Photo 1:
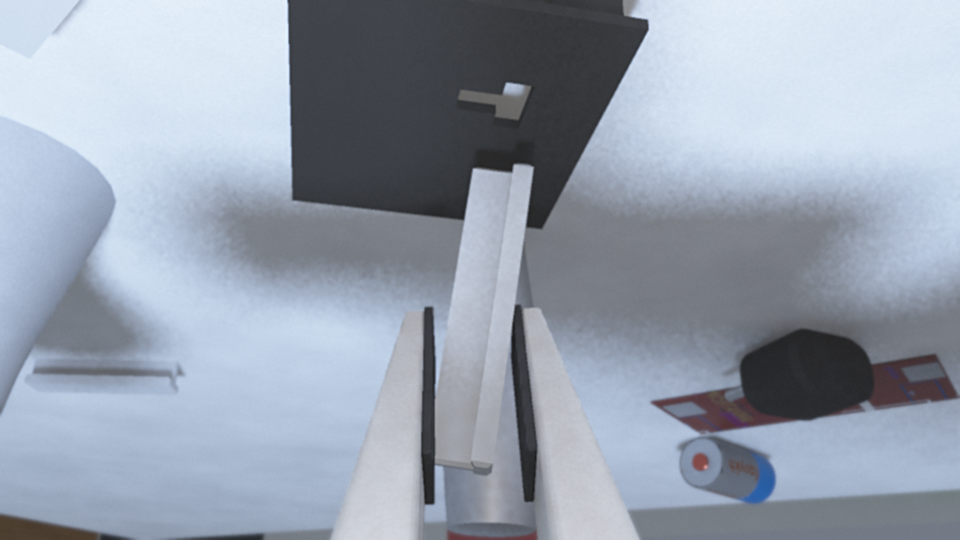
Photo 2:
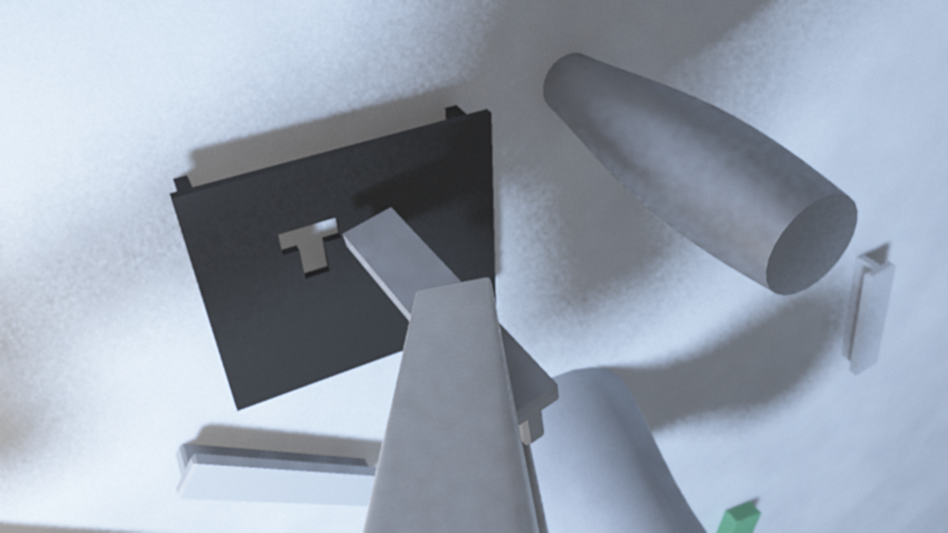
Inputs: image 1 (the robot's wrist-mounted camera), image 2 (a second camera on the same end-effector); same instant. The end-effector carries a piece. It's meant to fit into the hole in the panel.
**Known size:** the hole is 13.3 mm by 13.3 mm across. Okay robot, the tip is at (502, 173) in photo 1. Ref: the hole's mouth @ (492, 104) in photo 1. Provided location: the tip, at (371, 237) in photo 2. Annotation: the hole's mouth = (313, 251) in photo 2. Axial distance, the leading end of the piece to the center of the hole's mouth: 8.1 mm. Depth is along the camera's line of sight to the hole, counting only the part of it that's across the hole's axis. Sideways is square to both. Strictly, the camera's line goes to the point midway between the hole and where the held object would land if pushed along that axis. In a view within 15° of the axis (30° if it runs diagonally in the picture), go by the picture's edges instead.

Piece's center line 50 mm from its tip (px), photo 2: (506, 392)
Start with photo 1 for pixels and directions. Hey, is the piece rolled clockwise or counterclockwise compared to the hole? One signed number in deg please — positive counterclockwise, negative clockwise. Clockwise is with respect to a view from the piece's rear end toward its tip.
10
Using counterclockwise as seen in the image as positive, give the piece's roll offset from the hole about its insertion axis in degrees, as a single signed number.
10
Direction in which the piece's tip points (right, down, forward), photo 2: [-0.55, -0.57, 0.61]
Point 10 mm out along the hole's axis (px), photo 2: (328, 275)
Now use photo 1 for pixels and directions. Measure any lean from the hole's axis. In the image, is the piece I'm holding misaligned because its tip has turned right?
Yes
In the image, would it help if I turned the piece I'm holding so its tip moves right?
No
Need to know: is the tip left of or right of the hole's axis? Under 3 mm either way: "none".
none
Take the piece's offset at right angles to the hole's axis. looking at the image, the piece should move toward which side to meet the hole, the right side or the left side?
the left side
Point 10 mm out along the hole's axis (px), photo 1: (491, 147)
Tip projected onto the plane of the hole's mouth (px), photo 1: (503, 140)
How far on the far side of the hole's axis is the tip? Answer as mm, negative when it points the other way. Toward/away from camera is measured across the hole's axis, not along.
11.8
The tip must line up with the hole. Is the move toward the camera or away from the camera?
Toward
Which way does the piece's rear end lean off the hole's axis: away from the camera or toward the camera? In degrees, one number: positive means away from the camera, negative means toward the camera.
5
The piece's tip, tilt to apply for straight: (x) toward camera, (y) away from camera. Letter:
y
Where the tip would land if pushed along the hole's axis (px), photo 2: (358, 219)
